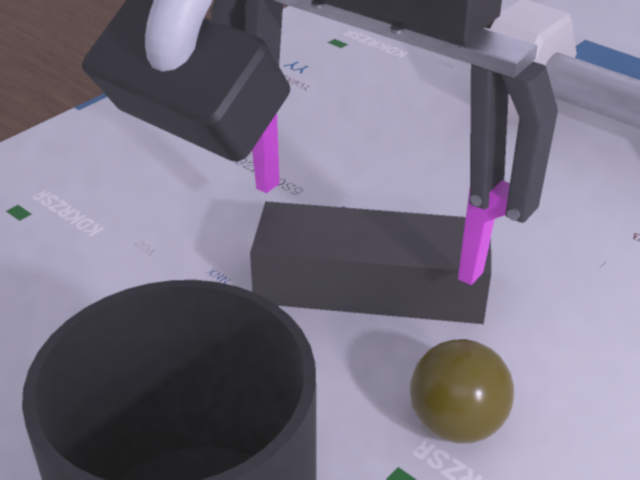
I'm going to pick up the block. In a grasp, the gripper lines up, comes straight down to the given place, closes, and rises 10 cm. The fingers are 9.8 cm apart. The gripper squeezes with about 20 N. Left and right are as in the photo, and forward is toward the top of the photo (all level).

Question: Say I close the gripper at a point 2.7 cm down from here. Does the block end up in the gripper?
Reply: No.
